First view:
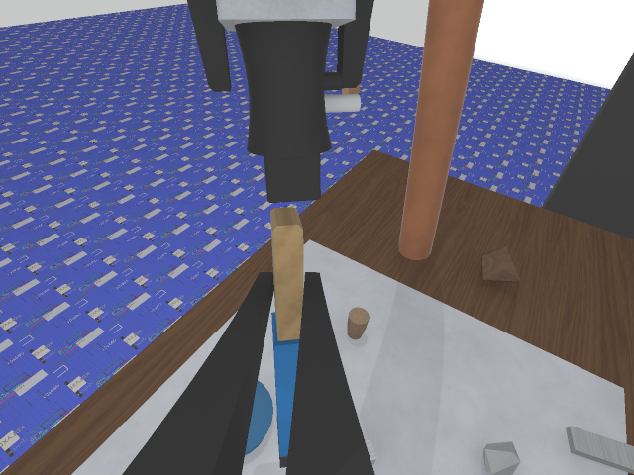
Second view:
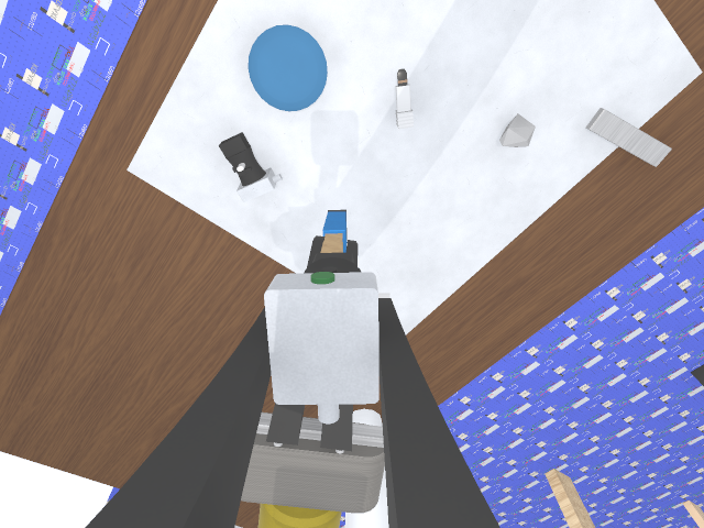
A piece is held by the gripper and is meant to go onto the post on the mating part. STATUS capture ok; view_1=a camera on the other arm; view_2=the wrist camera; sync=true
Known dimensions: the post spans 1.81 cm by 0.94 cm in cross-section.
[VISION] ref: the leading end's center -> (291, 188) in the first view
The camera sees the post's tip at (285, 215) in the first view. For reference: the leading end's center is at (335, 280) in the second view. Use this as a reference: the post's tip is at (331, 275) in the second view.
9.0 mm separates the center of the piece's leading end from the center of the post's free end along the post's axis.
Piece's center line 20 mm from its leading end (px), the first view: (287, 124)
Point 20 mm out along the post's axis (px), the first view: (283, 155)
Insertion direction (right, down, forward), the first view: [-0.01, 0.90, 0.43]
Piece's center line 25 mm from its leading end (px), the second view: (331, 302)
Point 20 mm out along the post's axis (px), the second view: (329, 291)
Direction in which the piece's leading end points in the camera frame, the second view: [0.02, -0.29, 0.96]
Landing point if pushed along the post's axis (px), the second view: (335, 273)
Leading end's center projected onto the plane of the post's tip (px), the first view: (291, 214)
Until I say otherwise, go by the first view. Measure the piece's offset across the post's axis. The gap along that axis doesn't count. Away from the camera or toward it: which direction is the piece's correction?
Toward the camera.
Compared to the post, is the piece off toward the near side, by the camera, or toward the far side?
Toward the far side, 0.8 mm.
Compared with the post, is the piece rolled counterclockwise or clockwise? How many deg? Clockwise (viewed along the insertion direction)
0°
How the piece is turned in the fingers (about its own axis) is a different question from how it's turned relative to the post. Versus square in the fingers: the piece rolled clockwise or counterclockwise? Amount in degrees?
0°
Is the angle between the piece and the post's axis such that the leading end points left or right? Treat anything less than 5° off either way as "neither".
neither
